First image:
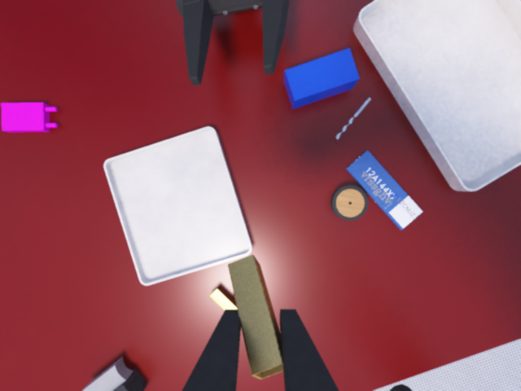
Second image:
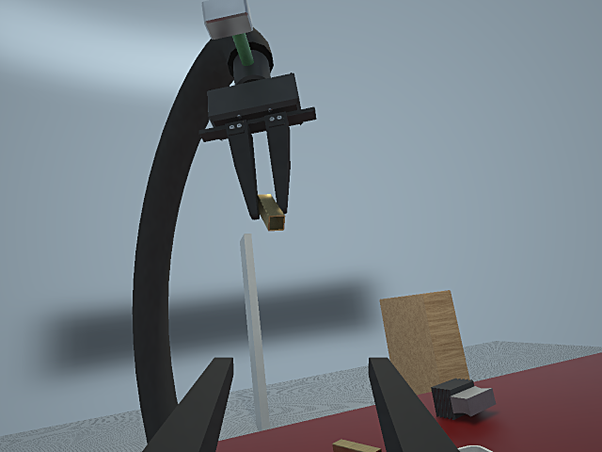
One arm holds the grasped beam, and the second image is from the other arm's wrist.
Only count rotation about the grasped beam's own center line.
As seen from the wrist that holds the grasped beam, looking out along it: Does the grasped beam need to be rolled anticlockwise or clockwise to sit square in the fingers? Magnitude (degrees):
Clockwise, 16.2°
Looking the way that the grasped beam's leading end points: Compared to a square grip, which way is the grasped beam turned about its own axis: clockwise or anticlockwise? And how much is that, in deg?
Anticlockwise, 16.2°
